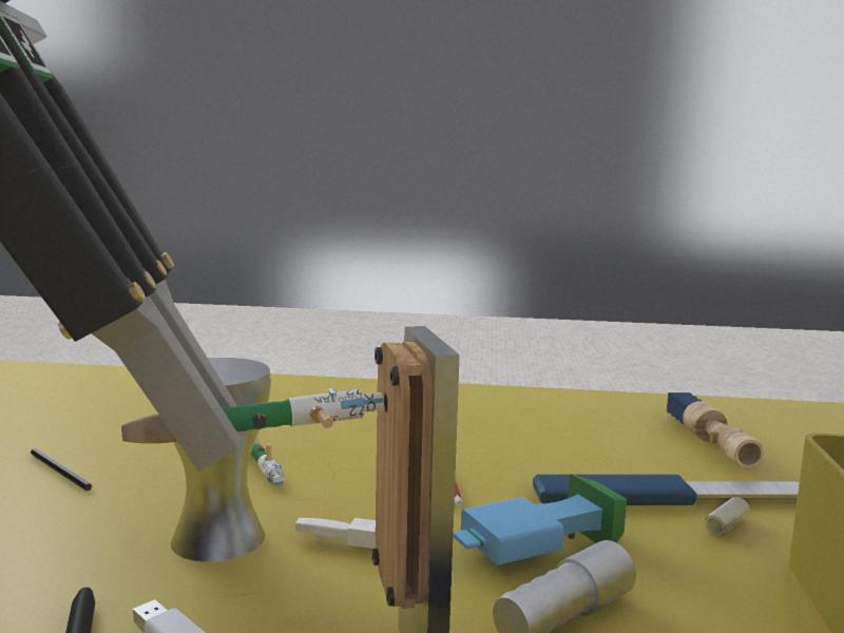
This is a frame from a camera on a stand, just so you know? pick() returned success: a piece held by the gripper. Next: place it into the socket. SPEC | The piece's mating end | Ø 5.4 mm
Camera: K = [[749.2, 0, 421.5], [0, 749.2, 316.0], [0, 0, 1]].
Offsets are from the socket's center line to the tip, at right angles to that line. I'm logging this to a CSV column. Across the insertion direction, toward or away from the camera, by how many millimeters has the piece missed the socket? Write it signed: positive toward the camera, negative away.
8

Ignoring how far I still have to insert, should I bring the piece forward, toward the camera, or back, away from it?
I should bring it back.

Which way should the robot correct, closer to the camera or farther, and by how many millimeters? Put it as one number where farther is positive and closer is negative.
+8 mm

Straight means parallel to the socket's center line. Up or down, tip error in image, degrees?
Up 4.0°

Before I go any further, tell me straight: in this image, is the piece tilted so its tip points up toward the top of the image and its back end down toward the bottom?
Yes

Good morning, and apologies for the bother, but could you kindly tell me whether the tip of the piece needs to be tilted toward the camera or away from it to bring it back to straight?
Toward

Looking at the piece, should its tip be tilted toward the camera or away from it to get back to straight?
toward

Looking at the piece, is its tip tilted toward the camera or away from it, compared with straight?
away

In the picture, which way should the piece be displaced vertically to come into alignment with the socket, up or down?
Down

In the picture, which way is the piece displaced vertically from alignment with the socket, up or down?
Up
